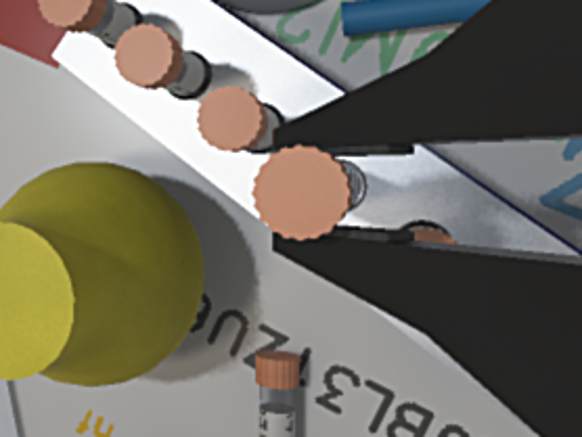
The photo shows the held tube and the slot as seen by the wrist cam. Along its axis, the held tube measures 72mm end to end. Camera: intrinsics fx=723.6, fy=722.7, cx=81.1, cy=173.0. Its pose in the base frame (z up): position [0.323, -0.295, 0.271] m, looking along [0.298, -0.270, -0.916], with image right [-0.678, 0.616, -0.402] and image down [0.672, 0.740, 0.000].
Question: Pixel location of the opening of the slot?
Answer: (337, 186)

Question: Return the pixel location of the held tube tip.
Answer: (335, 185)

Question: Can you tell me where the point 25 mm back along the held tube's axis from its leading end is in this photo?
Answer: (326, 187)

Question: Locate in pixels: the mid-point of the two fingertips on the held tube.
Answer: (282, 189)

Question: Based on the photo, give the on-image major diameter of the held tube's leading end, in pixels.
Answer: 46

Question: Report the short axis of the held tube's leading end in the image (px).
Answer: 43

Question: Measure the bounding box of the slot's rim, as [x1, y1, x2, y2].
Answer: [311, 161, 363, 211]

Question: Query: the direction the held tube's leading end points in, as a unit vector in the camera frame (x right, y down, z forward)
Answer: [0.40, 0.00, 0.92]

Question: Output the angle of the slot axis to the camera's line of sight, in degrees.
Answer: 4

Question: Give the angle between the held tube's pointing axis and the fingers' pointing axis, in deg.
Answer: 50

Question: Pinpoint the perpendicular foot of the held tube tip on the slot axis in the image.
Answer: (332, 187)

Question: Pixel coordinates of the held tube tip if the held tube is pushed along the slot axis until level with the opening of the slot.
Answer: (339, 185)

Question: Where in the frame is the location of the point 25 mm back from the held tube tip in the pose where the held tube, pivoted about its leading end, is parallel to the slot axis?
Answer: (326, 187)

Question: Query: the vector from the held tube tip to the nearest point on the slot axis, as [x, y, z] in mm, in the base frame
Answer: [0.7, -0.2, 0.0]

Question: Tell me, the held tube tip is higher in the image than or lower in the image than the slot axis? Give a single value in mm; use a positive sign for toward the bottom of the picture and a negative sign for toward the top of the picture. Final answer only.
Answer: -0.3

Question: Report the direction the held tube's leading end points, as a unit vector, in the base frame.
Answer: [0.00, 0.00, -1.00]

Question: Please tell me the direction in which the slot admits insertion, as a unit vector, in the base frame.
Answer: [0.00, 0.00, -1.00]

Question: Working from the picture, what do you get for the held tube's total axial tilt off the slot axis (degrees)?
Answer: 0
